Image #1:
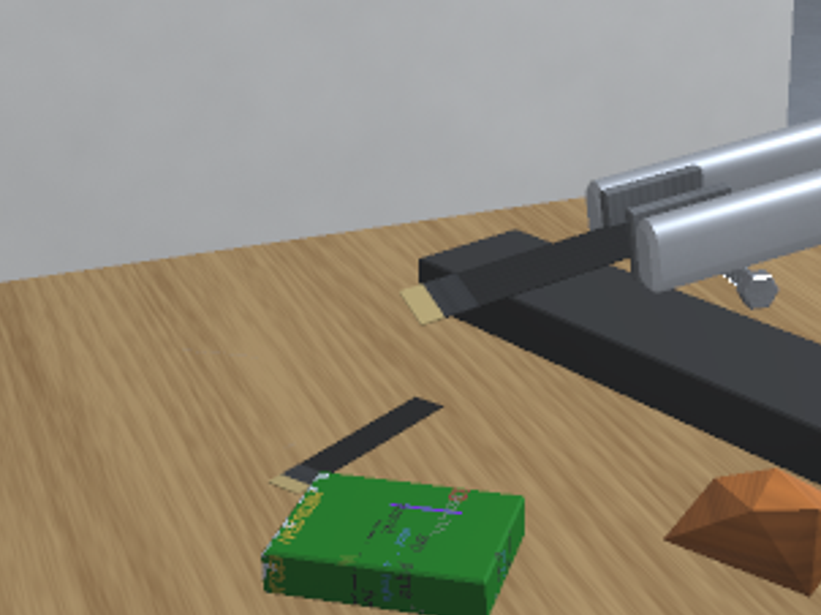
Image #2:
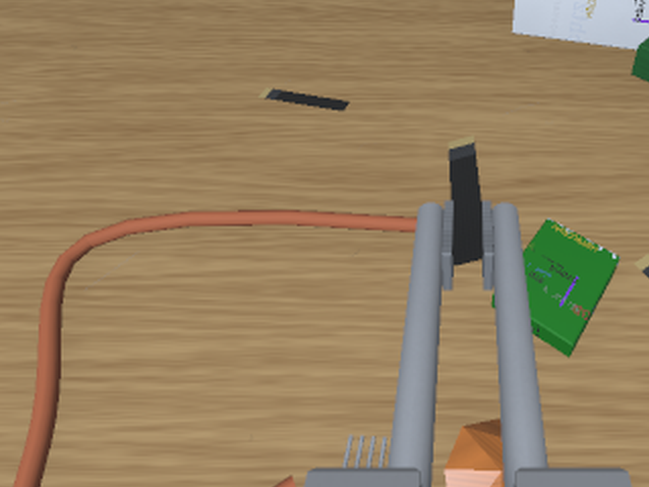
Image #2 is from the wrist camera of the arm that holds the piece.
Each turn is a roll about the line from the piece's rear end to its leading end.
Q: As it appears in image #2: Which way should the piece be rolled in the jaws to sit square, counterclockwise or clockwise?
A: clockwise
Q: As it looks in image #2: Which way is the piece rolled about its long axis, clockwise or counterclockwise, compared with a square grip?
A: counterclockwise
